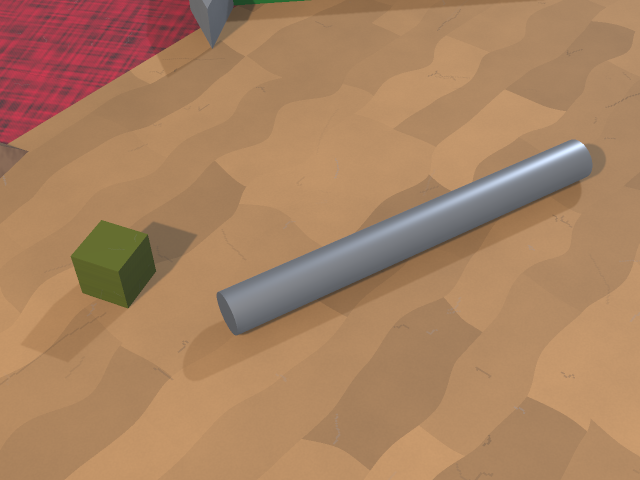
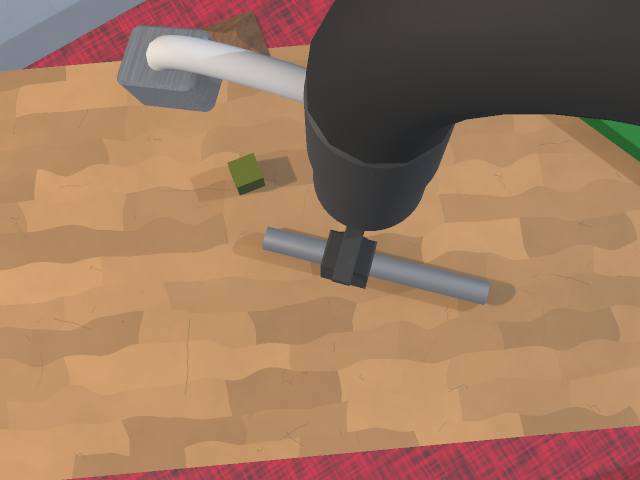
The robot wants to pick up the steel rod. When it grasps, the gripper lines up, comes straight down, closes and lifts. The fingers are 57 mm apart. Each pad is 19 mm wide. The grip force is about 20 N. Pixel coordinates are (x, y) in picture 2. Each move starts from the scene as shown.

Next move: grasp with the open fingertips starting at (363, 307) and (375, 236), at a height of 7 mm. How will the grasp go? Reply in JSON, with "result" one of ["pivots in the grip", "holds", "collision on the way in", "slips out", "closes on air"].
{"result": "holds"}

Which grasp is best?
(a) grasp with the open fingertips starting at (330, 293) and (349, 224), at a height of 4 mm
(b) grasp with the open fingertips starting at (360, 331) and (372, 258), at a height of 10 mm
(a)

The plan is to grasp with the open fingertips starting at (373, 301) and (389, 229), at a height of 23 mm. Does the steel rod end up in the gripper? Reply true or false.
false

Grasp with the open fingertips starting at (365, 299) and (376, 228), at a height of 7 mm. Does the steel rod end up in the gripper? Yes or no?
Yes
